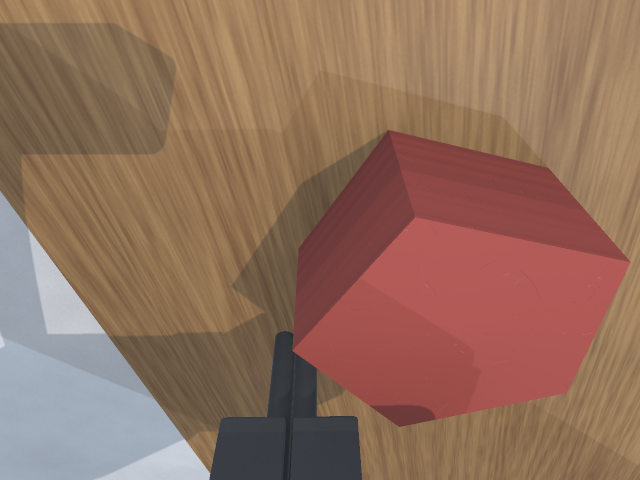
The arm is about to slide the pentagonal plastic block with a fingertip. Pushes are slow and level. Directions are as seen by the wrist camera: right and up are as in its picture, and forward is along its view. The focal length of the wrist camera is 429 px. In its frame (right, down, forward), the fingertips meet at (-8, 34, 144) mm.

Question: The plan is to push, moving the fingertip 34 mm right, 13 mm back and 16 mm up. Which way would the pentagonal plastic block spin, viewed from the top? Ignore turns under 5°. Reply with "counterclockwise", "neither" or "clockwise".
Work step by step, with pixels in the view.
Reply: The push goes from (296, 342) to (404, 298).
In the view, it goes mostly right.
The center of mass is at (438, 285). Projected to the push's height, it's at (433, 268).
The push's line passes below the center of mass.
Pushing right, below the center of mass, turns it counterclockwise.
Answer: counterclockwise
